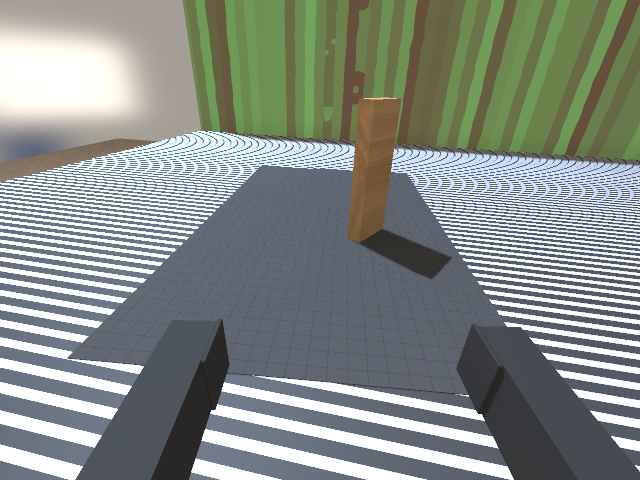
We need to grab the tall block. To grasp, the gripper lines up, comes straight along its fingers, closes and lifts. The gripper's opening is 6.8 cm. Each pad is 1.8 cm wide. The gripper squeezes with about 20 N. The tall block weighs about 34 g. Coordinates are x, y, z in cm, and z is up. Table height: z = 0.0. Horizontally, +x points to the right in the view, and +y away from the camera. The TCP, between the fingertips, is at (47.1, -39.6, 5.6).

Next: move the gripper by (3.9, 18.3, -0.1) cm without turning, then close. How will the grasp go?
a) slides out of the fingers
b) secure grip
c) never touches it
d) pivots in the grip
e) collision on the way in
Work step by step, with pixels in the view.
Open fingertips: (335, 173) and (417, 176)
Their height above the table: 5.5 cm
Way in: clear.
The fingers overlap it by 1.7 cm from their tips.
Width at the pads: 2.2 cm
Once gripped, the pads press on it head-on.
Weight: about 34 g
Center of mass: (372, 172)
The pads can hold that.
Answer: b

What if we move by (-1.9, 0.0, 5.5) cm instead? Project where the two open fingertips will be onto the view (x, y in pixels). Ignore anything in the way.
(97, 139) and (438, 150)

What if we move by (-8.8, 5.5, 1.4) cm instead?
(48, 213) and (212, 217)
